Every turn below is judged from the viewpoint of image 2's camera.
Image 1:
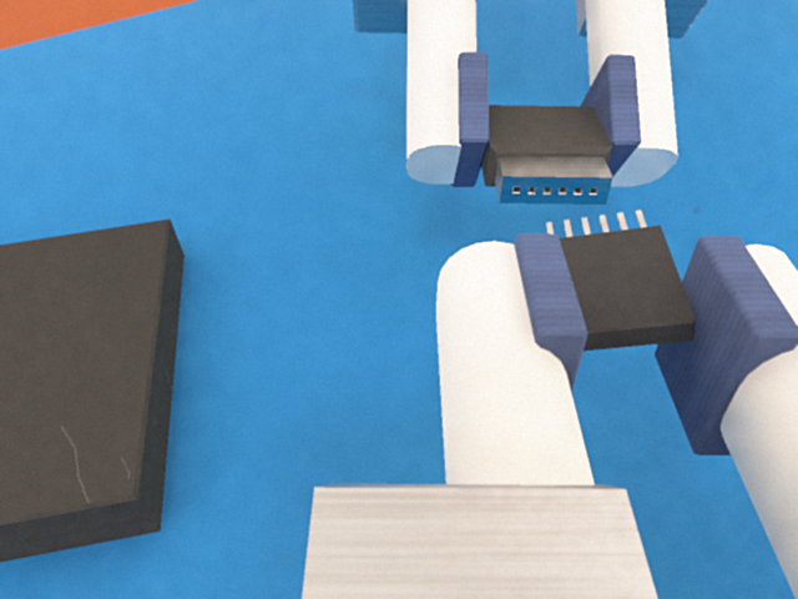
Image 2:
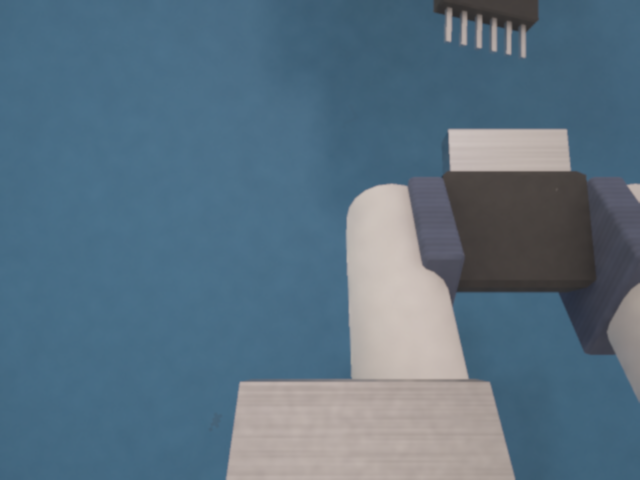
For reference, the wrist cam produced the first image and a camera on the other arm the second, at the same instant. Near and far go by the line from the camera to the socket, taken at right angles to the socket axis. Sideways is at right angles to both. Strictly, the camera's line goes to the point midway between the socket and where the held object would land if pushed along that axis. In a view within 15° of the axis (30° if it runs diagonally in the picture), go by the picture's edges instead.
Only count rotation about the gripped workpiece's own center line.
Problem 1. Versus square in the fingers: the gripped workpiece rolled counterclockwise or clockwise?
Clockwise
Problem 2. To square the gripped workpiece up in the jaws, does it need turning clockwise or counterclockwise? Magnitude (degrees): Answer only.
Counterclockwise, 13°
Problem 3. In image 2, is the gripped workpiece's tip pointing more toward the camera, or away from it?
Toward
